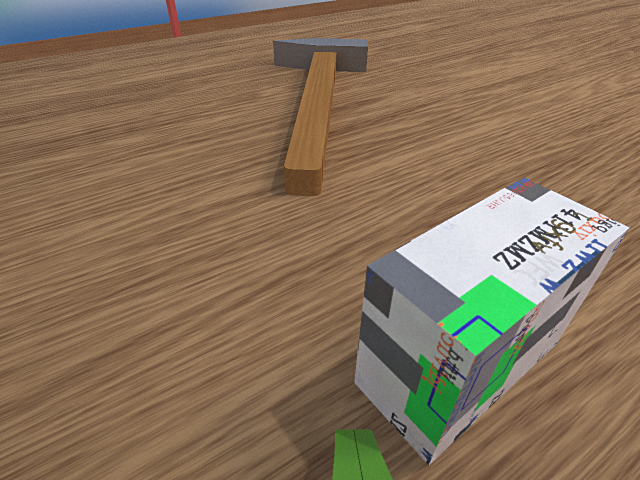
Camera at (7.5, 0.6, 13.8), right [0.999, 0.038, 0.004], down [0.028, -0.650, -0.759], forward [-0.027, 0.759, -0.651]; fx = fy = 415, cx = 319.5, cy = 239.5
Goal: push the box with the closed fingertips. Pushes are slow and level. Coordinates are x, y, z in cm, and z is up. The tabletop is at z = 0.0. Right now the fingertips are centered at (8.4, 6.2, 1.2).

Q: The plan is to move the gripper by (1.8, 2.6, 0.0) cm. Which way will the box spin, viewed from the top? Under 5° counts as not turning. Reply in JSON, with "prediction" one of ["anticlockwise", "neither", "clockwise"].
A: {"prediction": "clockwise"}

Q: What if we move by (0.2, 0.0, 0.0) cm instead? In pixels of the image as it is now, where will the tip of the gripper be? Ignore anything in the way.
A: (359, 437)
